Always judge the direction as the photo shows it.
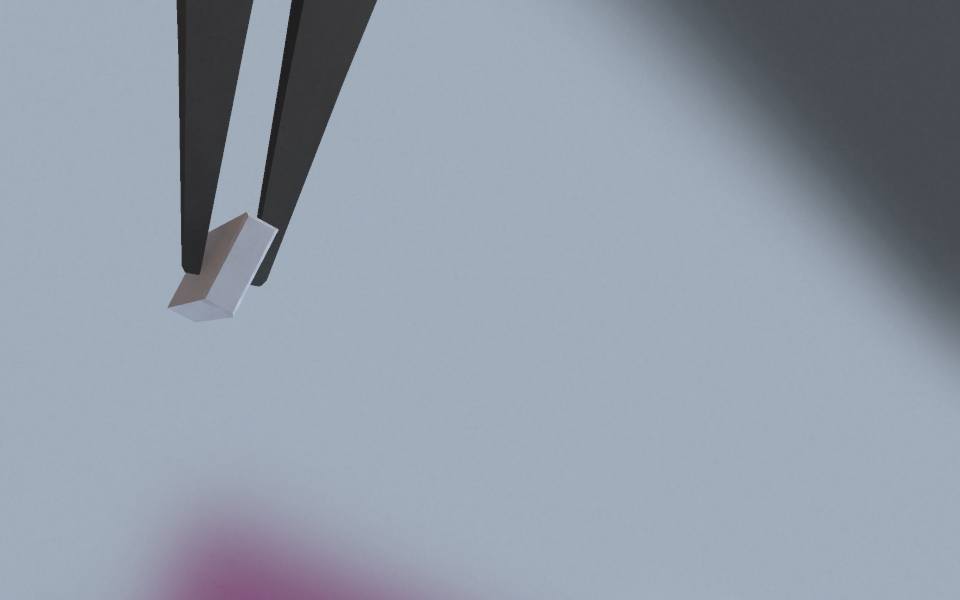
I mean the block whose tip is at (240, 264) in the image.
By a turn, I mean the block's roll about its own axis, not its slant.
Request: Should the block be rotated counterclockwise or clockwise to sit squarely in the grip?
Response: counterclockwise

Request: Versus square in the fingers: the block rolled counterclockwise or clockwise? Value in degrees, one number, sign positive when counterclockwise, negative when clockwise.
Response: -17
